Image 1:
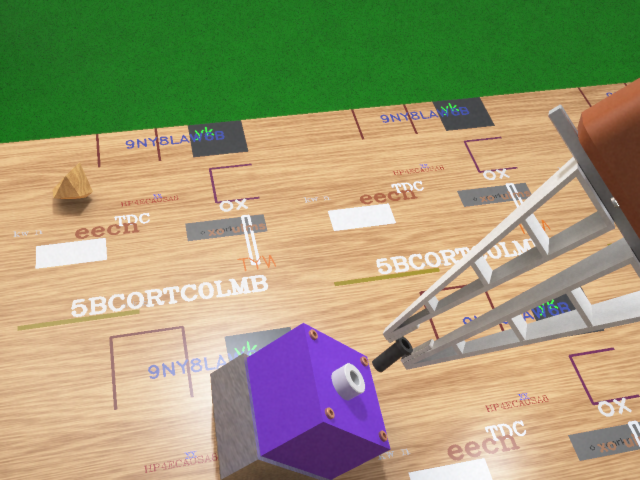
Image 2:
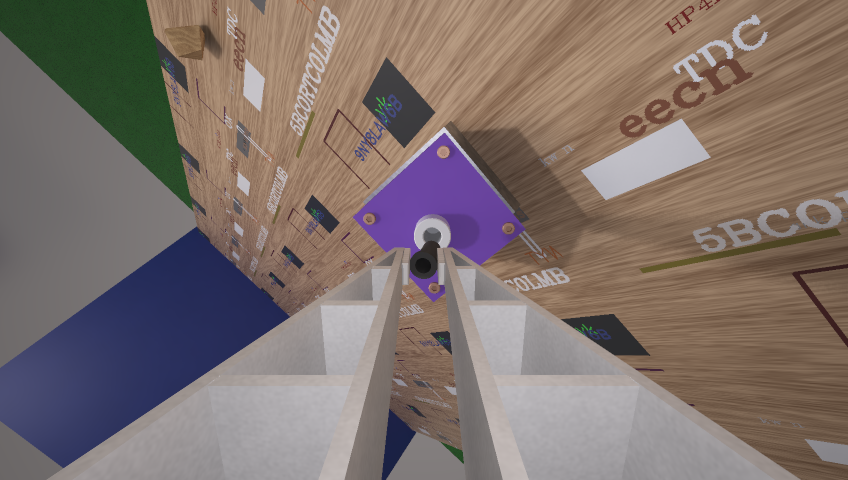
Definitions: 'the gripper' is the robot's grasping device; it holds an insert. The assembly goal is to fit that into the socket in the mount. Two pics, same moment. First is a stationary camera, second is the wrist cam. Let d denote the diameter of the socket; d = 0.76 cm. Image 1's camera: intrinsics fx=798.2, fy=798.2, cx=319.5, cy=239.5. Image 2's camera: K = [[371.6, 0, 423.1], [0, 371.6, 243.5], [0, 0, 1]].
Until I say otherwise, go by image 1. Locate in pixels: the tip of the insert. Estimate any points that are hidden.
(377, 366)

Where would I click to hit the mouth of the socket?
(355, 377)

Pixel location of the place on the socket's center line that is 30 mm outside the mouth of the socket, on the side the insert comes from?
(404, 349)

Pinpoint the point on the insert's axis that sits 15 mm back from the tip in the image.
(399, 348)

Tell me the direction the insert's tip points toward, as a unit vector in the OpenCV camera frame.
[-0.67, 0.62, 0.40]

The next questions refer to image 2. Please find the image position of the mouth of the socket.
(432, 236)

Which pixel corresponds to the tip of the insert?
(431, 249)

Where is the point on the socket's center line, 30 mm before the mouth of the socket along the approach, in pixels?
(431, 259)

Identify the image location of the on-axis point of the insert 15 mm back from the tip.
(425, 262)

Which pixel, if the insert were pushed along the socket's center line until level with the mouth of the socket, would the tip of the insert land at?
(432, 239)

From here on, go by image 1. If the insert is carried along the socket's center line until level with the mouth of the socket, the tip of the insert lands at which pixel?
(354, 379)

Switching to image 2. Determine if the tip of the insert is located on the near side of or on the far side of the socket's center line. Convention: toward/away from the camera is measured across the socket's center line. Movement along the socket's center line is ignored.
far side

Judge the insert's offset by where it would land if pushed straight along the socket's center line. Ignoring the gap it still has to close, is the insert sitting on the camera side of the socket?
No

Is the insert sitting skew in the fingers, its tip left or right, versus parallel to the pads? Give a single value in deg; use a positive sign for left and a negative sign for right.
-10
